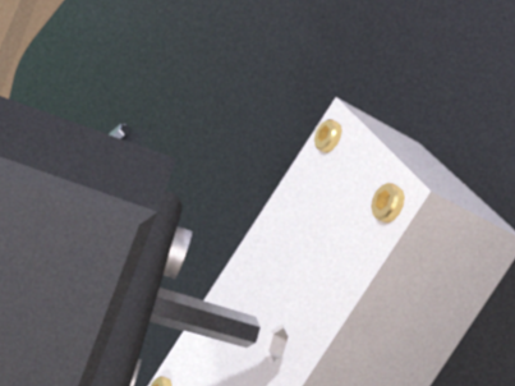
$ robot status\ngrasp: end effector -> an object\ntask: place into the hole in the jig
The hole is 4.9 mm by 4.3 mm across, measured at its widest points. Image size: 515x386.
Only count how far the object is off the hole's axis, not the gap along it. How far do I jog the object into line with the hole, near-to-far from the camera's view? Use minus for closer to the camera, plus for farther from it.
+3.8 mm

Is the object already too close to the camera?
Yes

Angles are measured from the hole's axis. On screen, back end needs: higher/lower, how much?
Higher, 3°

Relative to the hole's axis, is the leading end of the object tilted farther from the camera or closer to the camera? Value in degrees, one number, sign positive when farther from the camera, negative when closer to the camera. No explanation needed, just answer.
0
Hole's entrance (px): (276, 343)
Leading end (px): (252, 332)
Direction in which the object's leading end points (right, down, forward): [0.78, 0.42, 0.47]
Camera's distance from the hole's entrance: 14.0 cm
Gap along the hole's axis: 0.0071 m
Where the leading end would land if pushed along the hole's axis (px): (290, 346)
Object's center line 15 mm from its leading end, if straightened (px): (165, 300)
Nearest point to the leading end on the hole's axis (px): (238, 329)
